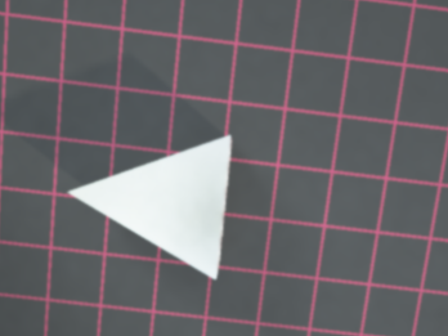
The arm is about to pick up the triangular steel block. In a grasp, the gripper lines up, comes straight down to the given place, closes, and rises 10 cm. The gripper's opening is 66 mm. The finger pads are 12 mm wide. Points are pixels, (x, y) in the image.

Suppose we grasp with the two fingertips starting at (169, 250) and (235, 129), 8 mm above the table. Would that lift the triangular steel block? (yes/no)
yes
